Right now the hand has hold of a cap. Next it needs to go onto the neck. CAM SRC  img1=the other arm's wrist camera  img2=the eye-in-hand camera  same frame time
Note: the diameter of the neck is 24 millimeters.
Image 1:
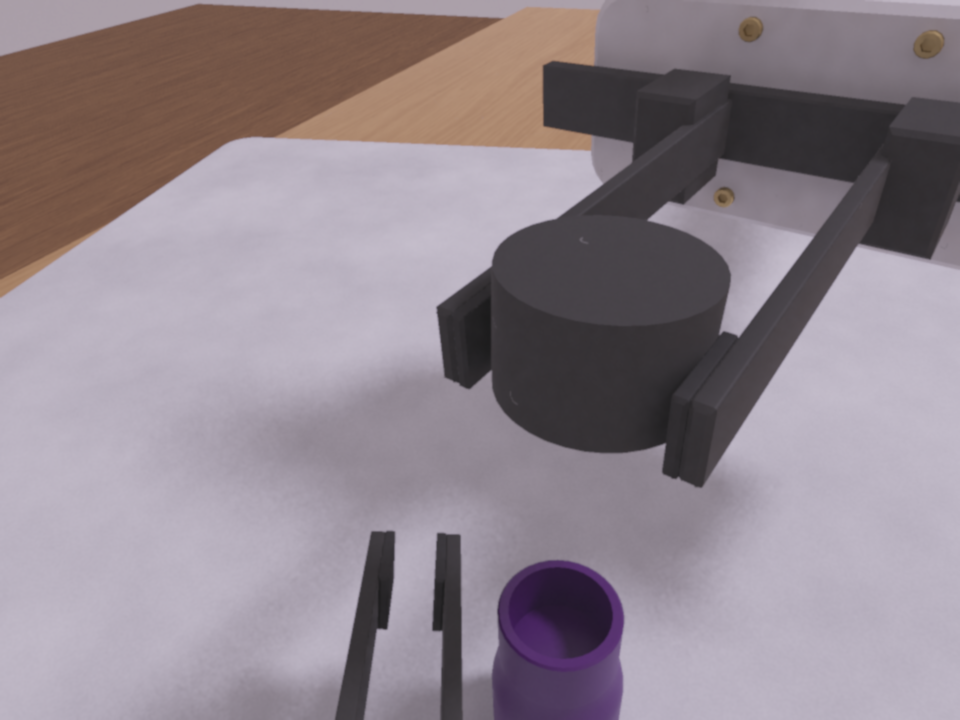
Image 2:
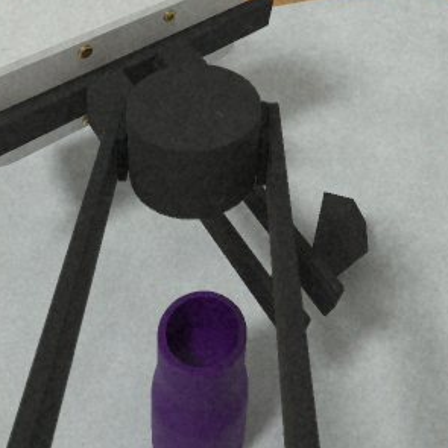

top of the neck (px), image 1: (560, 610)
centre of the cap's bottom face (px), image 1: (595, 383)
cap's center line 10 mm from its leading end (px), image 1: (602, 323)
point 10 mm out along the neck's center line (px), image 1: (561, 577)
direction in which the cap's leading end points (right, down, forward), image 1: [0.01, 0.82, 0.58]
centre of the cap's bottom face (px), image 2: (193, 168)
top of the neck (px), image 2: (202, 330)
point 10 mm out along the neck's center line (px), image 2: (203, 304)
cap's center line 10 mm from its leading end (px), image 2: (194, 134)
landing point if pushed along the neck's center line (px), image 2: (189, 332)
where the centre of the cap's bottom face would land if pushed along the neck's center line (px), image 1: (578, 617)

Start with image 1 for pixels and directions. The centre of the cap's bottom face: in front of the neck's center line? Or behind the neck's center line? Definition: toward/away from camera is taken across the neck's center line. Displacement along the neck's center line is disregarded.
in front

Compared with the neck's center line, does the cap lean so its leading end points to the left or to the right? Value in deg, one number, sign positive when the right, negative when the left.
-1.6

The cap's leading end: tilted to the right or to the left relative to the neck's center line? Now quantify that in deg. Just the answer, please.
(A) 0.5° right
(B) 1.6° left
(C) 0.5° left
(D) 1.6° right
B

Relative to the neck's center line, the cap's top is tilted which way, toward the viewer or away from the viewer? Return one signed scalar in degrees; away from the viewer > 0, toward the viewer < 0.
+1.4

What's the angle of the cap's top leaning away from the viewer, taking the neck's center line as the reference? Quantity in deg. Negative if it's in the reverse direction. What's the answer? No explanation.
+1.4

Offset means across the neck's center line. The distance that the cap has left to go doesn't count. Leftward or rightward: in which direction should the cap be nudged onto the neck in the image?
Leftward

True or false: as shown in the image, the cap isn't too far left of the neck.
True

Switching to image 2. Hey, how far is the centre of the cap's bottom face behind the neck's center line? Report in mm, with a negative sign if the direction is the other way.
-0.6

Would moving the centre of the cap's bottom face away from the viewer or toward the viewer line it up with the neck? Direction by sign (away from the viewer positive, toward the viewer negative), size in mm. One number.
+0.6
